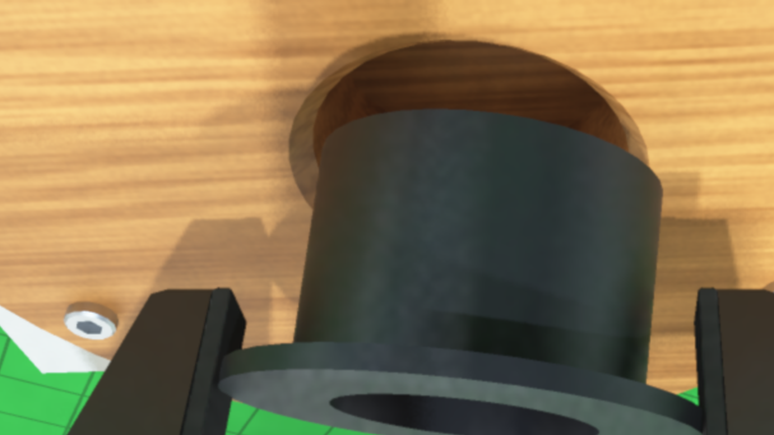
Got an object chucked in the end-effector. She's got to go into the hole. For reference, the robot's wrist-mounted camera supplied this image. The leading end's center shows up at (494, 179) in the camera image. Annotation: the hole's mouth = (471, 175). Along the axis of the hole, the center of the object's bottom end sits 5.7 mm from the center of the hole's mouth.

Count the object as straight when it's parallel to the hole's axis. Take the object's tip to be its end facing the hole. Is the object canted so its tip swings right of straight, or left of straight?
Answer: Right
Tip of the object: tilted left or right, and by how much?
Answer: Right by 2.9°
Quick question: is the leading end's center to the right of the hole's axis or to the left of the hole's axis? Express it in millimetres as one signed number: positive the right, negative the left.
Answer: +2.2
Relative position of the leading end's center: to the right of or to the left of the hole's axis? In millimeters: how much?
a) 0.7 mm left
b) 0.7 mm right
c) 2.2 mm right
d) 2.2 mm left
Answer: c
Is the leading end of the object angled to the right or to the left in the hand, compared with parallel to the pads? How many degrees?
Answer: right, 5.5 deg
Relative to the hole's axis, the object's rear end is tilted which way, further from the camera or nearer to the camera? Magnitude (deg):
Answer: further, 20.8 deg
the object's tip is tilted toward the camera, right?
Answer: yes
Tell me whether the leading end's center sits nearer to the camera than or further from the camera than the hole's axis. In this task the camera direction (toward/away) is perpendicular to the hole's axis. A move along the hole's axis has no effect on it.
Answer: nearer
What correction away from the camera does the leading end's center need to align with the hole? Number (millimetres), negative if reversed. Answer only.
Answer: +6.3
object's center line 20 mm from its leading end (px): (468, 394)
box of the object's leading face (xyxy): [323, 109, 661, 233]
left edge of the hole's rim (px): (310, 162)
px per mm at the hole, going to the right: 10.2
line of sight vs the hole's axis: 49.5 deg
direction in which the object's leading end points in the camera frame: [0.10, -0.97, 0.20]
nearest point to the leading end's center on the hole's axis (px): (467, 220)
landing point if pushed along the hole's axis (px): (497, 133)
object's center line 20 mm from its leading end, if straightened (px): (483, 366)
